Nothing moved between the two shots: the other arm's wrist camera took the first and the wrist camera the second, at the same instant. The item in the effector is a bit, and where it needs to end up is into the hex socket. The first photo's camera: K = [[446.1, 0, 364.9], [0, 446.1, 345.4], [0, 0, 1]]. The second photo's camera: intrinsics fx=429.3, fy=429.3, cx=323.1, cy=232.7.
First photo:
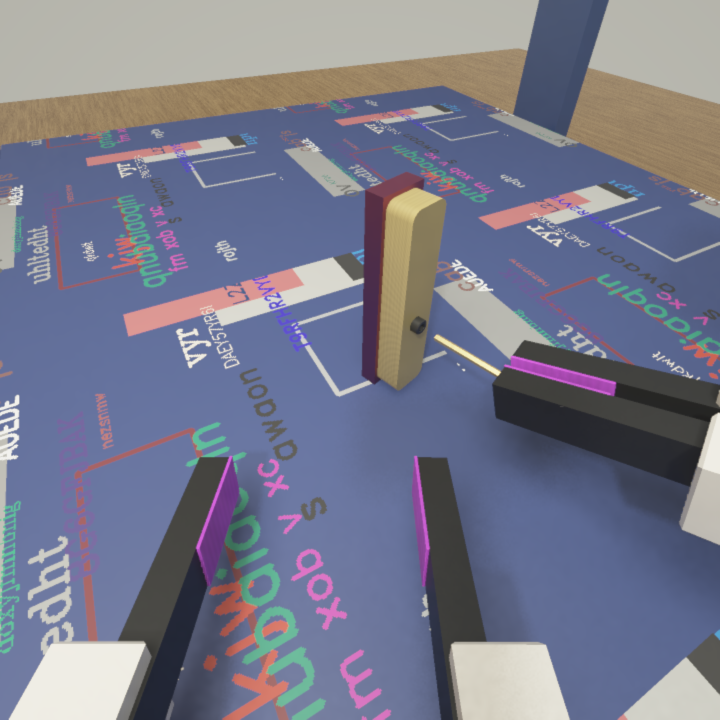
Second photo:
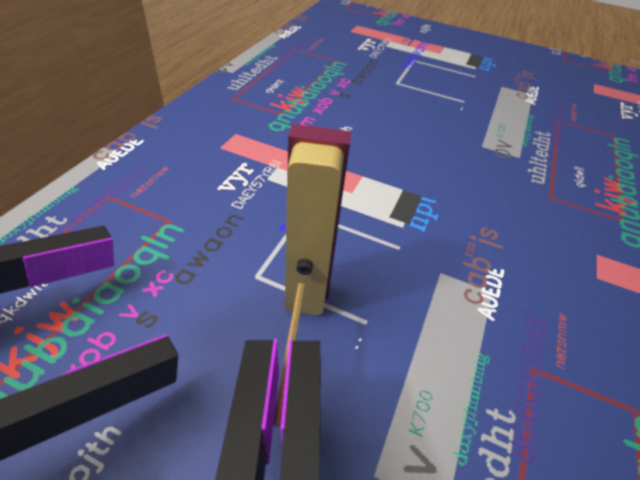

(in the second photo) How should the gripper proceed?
Roll the bit 4° clockwise, as seen from its rear end. Shift the bit 0.6 mm nearer to the camera. Then guide it straight in.

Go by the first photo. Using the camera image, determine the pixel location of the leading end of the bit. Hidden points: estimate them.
(435, 337)

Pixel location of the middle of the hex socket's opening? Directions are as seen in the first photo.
(422, 327)

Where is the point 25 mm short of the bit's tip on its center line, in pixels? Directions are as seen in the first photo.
(487, 367)

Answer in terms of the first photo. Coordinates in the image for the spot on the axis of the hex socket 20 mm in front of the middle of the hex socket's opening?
(461, 350)

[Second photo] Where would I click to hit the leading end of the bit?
(301, 284)

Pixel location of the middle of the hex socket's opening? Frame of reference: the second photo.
(304, 270)

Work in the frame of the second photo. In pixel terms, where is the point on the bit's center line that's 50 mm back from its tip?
(280, 401)

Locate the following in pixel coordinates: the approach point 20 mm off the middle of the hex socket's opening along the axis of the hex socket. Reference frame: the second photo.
(297, 309)

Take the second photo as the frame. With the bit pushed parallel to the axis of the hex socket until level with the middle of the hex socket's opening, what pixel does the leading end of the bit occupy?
(304, 271)

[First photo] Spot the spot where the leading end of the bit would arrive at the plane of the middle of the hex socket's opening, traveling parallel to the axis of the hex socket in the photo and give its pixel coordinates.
(421, 328)
